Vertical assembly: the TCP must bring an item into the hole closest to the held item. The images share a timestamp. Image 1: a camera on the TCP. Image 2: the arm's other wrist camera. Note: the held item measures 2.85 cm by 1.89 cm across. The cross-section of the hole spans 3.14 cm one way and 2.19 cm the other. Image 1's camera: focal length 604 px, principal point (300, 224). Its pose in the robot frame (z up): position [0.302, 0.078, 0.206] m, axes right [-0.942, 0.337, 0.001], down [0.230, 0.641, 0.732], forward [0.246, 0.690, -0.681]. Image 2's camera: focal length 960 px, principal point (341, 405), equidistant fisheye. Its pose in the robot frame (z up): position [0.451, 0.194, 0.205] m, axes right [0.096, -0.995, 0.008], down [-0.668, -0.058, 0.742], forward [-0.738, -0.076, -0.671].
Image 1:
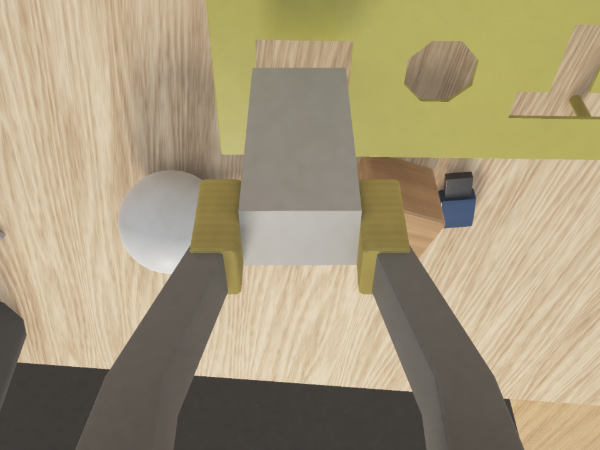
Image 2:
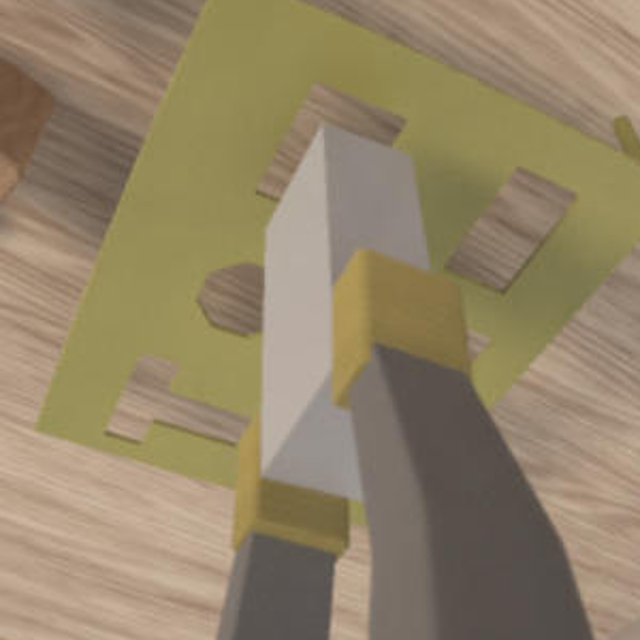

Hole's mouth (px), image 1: (303, 70)
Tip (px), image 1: (299, 94)
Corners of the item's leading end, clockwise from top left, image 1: (252, 67), (345, 67), (342, 119), (255, 119)
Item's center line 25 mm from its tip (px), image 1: (299, 142)
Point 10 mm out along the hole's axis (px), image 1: (303, 87)
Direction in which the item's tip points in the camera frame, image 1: [0.00, -0.71, 0.71]
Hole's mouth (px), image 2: (330, 157)
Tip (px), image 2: (336, 192)
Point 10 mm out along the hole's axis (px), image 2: (330, 184)
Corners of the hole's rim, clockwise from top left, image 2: (315, 80), (410, 121), (343, 227), (254, 193)
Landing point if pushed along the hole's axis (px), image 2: (336, 153)
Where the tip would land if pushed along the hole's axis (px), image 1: (299, 68)

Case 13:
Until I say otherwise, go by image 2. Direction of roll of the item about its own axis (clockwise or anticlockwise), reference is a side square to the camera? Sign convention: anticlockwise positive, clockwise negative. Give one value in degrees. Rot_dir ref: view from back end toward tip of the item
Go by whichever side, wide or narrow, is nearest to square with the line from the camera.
-27.9

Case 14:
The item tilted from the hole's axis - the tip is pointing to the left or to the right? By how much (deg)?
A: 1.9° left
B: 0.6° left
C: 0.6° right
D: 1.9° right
A

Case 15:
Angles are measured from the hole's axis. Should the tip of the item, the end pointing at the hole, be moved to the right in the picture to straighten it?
Yes

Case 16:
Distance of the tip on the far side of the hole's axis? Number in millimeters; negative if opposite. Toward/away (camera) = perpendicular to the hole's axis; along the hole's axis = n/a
-1

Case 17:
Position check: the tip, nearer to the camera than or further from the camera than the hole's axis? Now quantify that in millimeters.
Nearer, 1 mm

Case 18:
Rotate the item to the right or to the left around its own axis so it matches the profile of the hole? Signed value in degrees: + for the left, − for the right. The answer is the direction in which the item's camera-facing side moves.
-1.2

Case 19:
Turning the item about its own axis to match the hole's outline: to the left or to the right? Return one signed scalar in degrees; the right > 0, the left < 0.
+1.2

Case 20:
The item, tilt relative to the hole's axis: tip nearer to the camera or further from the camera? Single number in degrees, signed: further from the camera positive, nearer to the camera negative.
-1.1

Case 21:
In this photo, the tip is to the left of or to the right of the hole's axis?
Right

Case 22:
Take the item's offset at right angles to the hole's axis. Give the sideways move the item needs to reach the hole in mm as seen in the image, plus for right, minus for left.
-1 mm

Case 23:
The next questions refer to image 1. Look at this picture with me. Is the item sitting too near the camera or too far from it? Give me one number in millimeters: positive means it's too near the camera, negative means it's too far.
+1 mm

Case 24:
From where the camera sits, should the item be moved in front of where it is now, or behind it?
behind
